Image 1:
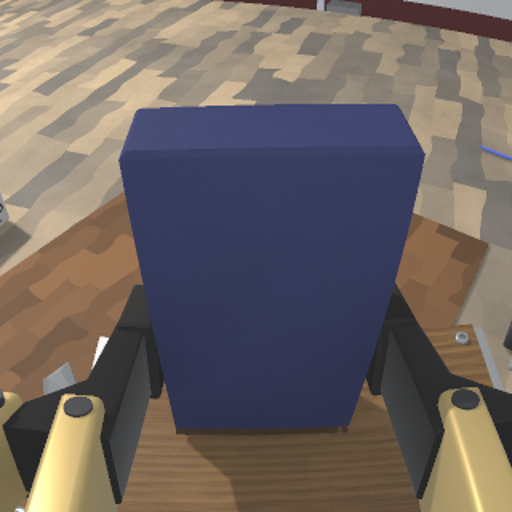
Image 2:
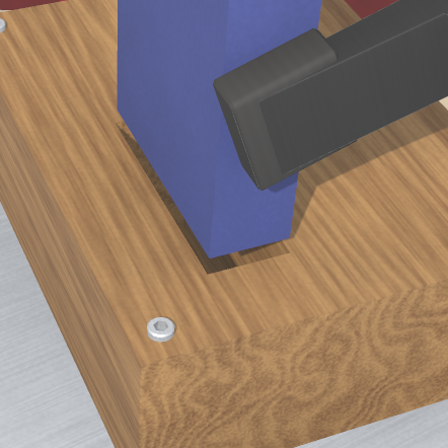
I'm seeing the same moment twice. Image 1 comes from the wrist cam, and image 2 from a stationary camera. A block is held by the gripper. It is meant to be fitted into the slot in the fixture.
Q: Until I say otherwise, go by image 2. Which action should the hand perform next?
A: It's lined up and straight, so guide it straight in.
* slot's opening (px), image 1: [262, 410]
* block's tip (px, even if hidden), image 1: [262, 405]
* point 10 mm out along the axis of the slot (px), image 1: [263, 391]
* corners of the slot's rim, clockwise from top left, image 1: [180, 385], [342, 383], [348, 432], [175, 434]
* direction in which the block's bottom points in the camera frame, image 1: [0.07, 0.80, 0.59]
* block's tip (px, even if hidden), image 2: [198, 174]
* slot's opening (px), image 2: [197, 184]
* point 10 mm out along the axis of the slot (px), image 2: [200, 140]
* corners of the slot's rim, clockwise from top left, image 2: [114, 122], [189, 106], [290, 252], [207, 274]
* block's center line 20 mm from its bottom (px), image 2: [204, 82]
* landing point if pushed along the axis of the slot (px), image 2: [197, 184]
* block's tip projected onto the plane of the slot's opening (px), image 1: [262, 410]
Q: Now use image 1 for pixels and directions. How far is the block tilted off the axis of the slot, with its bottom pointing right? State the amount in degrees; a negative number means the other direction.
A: 0
